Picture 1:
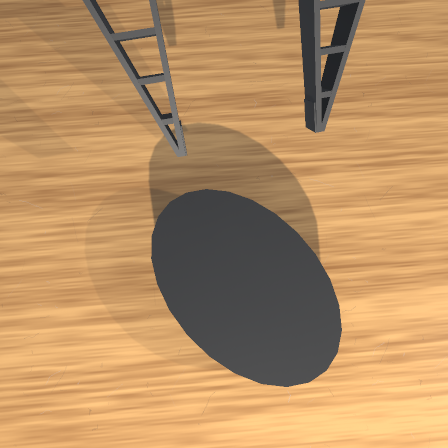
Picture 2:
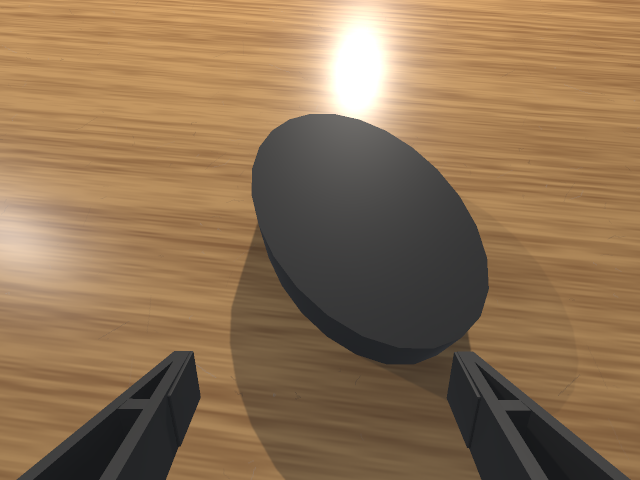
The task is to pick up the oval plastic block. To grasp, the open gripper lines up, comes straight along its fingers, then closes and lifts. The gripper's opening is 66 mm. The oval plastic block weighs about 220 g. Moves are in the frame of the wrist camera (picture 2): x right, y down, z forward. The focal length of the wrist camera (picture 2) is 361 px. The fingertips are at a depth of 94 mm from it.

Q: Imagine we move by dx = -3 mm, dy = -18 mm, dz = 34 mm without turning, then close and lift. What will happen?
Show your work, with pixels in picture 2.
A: Open fingertips: [221, 287] and [406, 288]
Their height above the table: 36 mm
Way in: a finger hits the oval plastic block at [415, 308].
Answer: A finger hits the oval plastic block on the way in.

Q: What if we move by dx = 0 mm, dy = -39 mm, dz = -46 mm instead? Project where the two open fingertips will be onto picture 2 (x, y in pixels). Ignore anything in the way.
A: [79, 213] and [576, 212]

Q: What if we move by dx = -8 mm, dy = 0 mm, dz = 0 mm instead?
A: [166, 374] and [419, 375]

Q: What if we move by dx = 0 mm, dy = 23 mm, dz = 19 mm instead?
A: [218, 424] and [427, 425]
